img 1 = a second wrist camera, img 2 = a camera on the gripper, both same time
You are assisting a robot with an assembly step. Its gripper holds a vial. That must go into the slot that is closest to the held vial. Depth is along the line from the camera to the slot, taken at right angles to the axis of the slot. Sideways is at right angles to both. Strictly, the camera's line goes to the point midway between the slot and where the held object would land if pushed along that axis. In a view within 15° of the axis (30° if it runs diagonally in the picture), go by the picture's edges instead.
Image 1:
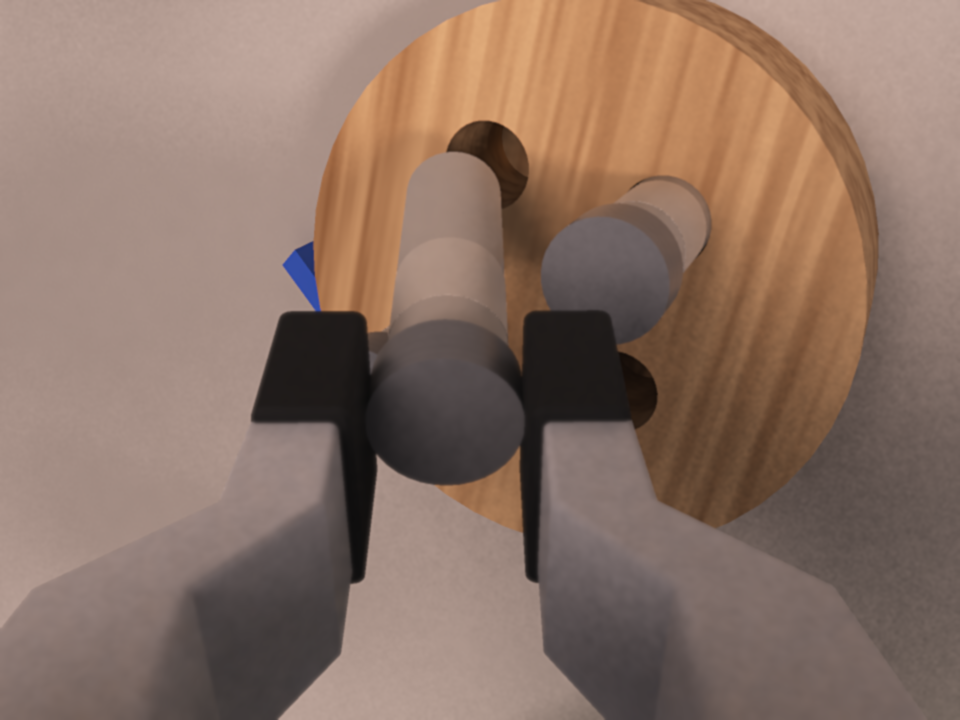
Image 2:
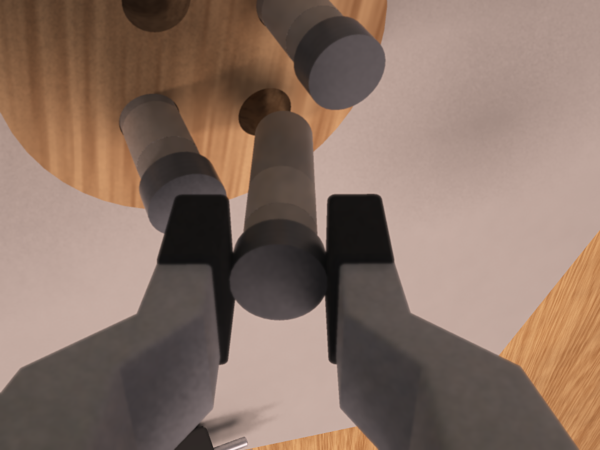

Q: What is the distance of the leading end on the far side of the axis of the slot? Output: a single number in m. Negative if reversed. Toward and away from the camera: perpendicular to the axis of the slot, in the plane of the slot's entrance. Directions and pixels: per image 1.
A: 0.0009
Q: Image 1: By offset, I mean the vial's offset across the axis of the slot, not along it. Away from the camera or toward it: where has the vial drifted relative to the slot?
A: Away from it
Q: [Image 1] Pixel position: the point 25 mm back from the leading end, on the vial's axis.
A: (450, 279)
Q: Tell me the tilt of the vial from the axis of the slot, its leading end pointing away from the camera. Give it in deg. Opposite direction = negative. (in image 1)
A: 15
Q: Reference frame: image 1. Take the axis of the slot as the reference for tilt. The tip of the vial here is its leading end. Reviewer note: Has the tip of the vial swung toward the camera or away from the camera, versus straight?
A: The tip has swung 15° away from the camera.
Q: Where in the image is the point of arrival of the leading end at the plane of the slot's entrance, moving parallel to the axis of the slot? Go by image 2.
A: (265, 107)
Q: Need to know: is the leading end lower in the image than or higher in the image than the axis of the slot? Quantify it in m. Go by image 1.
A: 0.0013 m lower
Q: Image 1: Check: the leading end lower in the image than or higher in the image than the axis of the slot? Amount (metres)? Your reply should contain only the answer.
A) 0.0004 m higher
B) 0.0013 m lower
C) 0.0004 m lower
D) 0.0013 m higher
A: B
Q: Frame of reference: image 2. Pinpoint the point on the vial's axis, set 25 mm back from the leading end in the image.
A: (281, 190)
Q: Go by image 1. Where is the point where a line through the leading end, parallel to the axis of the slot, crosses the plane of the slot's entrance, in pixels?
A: (485, 176)
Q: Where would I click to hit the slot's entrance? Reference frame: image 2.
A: (265, 112)
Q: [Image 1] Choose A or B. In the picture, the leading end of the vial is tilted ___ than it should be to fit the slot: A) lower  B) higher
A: B
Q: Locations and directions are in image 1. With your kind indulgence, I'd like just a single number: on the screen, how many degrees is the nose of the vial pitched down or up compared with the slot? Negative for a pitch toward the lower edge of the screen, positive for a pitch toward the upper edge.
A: +22°
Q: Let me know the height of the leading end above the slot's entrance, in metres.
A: 0.0121
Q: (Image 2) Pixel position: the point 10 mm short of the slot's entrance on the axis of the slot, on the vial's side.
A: (280, 135)
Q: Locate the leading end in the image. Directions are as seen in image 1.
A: (453, 192)
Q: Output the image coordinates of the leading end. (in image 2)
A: (283, 135)
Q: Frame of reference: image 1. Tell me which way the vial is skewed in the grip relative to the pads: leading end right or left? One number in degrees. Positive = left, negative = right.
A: 0
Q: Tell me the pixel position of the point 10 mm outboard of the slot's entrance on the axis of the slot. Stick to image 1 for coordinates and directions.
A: (460, 179)
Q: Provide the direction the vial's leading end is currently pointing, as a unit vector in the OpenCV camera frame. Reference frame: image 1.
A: [0.00, -0.56, 0.83]
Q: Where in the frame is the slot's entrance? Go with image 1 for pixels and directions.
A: (486, 166)
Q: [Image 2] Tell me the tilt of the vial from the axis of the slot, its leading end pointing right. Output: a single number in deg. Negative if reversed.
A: 15
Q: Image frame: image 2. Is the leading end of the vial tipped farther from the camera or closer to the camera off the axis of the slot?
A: Farther
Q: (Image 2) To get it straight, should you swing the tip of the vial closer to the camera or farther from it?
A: closer
